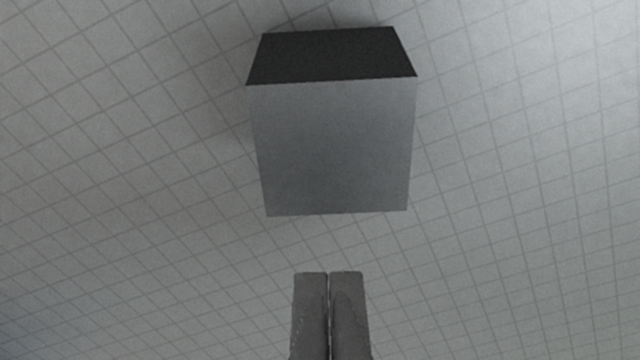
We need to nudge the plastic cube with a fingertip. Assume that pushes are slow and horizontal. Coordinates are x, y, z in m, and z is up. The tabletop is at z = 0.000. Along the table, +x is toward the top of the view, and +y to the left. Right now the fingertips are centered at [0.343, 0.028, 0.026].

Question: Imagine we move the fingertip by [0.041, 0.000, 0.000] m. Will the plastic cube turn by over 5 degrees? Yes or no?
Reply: No
